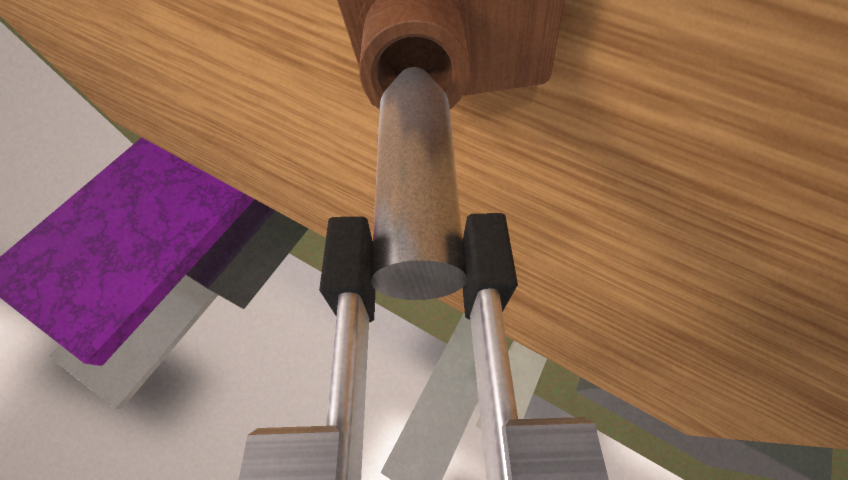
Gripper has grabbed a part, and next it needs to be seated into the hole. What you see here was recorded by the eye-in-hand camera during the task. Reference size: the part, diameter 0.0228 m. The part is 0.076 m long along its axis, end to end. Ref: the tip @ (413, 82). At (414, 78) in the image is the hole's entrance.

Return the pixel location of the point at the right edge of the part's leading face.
(430, 82)

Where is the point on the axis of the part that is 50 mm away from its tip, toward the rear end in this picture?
(416, 196)

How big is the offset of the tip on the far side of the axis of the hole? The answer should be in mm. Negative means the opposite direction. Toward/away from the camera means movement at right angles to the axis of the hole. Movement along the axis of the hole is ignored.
1.6

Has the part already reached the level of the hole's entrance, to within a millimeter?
Yes

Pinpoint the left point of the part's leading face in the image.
(397, 82)

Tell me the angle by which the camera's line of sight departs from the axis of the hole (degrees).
35°

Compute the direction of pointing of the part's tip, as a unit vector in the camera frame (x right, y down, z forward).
[-0.03, -0.86, 0.51]

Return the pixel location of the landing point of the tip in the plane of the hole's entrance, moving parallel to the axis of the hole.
(413, 82)

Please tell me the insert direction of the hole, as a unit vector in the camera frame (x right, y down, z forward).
[-0.03, -0.86, 0.51]

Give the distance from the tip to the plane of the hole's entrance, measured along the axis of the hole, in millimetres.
0.2 mm

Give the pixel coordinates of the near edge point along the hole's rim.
(414, 40)

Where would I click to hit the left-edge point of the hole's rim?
(376, 78)

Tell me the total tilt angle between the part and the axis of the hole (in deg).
0°
